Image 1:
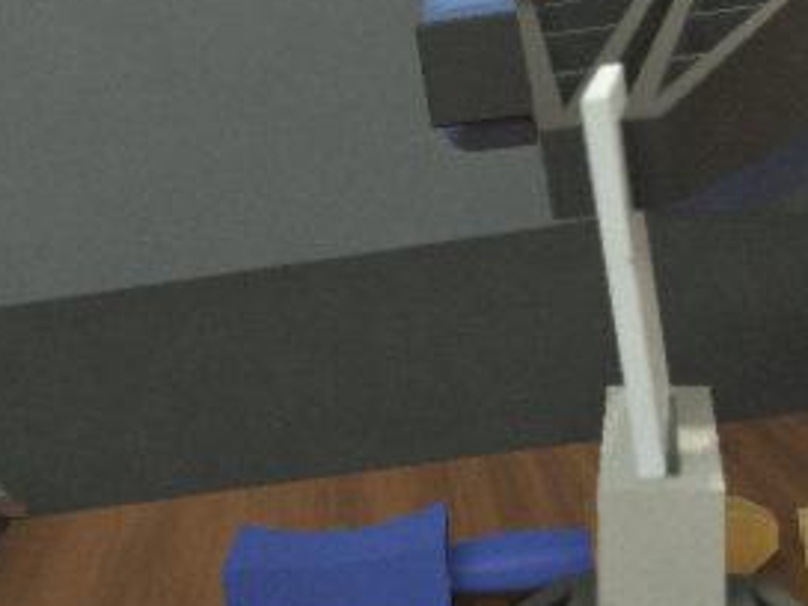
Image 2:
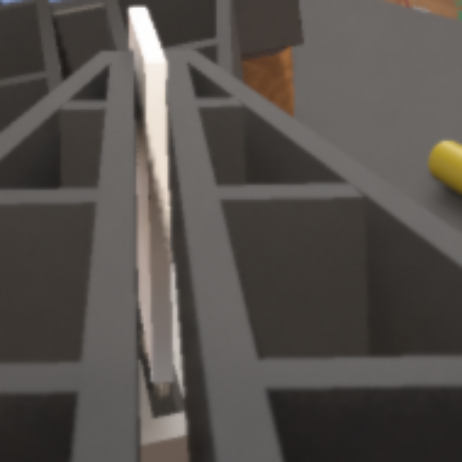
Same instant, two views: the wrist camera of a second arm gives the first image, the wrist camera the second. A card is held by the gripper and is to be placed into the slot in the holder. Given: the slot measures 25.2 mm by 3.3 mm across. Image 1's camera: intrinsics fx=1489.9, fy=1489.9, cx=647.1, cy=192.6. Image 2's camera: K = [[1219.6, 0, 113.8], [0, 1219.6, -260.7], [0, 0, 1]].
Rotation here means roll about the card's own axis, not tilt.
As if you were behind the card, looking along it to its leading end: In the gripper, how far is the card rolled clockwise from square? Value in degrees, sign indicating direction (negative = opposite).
-4
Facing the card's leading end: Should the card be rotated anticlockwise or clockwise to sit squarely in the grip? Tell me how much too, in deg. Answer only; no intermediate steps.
Anticlockwise, 4°
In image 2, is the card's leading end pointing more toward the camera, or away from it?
Away
